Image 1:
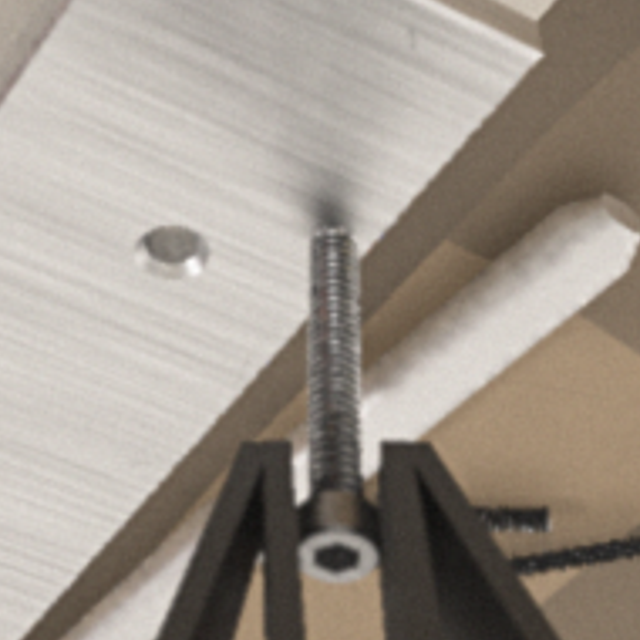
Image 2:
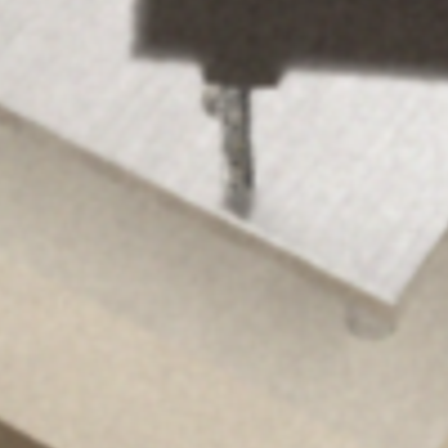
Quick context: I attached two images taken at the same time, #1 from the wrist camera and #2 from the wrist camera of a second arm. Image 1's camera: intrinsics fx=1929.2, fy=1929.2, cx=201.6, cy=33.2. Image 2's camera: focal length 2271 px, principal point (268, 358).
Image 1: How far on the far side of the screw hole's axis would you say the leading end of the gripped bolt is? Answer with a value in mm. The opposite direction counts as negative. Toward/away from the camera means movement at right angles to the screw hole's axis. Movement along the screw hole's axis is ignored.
-1.2

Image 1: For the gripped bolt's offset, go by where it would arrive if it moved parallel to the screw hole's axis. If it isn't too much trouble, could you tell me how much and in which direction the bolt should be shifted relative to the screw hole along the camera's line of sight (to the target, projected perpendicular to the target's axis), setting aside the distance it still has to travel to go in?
1.2 mm away from the camera

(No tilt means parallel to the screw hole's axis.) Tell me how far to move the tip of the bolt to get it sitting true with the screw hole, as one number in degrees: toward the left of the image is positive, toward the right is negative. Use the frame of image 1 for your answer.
3°

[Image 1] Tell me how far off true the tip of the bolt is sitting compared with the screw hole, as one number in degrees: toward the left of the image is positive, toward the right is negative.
-3°

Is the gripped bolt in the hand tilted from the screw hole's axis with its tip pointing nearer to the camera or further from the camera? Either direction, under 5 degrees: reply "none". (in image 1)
none
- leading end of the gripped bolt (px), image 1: (333, 242)
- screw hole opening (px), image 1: (172, 253)
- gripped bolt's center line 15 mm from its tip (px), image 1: (335, 437)
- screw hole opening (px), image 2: (226, 100)
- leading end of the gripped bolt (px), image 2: (239, 186)
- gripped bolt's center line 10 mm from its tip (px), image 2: (235, 110)
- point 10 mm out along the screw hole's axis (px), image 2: (221, 28)
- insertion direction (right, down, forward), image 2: [0.02, 0.52, 0.86]
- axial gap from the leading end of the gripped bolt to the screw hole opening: 0.7 mm
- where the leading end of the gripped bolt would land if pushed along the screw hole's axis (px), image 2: (239, 190)
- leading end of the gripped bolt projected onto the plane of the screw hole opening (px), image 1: (332, 234)
